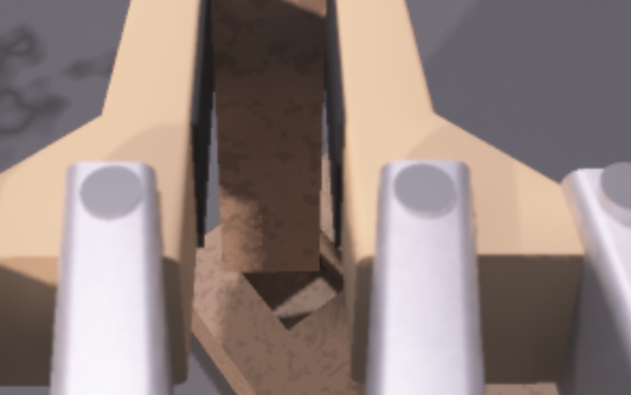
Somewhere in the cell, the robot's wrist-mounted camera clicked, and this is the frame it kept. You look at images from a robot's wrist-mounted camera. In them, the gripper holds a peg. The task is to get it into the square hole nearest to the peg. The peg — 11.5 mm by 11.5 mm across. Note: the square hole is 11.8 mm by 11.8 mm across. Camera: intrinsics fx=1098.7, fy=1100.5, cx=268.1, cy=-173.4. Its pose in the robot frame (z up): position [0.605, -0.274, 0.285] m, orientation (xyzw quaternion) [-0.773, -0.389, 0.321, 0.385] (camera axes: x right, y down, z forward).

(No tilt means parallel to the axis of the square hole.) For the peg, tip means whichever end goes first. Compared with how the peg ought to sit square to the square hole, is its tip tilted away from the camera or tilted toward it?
Away from the camera
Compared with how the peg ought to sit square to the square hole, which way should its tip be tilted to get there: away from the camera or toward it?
Toward it
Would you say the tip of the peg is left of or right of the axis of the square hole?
Left
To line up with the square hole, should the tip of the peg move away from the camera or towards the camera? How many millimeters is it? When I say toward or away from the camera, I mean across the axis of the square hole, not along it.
0 mm
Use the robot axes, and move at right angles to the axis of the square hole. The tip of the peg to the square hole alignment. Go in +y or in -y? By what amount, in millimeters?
+y, 2 mm
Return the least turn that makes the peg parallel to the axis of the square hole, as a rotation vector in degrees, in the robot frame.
[9, -6, 0]
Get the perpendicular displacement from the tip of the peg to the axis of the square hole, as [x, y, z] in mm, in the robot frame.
[0.2, 2.1, 0.0]
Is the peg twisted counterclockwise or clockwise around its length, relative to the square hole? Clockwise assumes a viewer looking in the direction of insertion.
Clockwise
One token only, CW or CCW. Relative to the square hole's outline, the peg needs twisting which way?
CCW
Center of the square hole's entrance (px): (299, 271)
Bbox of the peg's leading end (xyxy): [222, 194, 319, 271]
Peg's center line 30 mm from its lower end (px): (269, 48)
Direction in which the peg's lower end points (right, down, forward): [0.01, 0.86, 0.51]
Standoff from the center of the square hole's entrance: 9 mm
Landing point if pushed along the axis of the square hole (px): (285, 279)
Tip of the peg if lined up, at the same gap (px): (286, 223)
